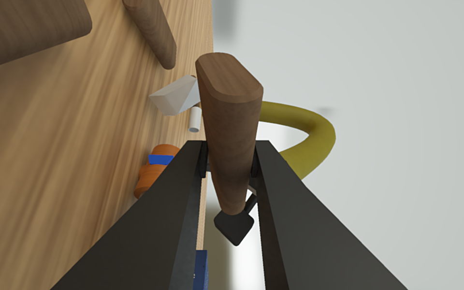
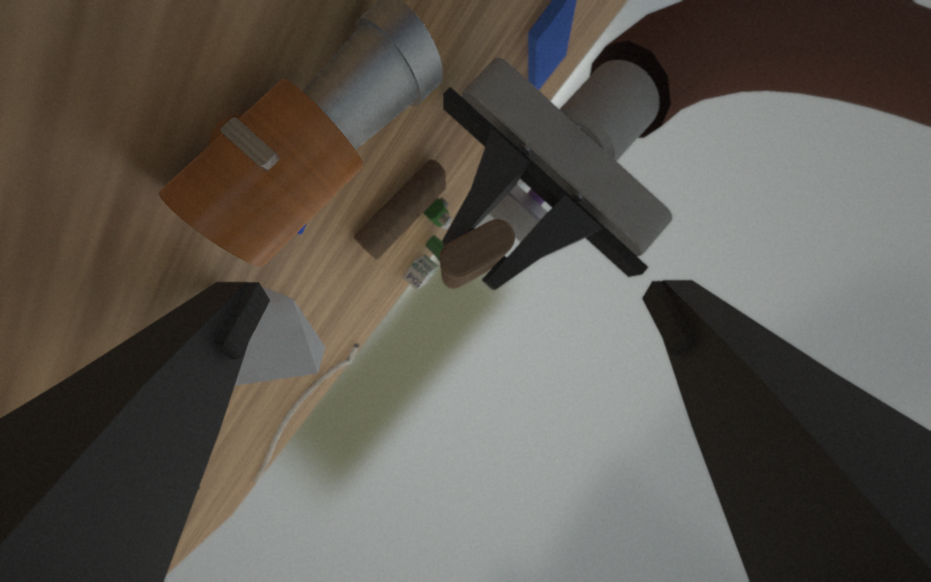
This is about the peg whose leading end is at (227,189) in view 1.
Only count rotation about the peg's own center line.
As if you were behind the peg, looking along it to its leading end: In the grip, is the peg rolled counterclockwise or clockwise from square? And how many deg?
18° counterclockwise
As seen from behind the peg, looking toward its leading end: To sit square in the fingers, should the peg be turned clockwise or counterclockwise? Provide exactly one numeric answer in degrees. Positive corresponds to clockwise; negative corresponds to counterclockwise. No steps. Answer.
18
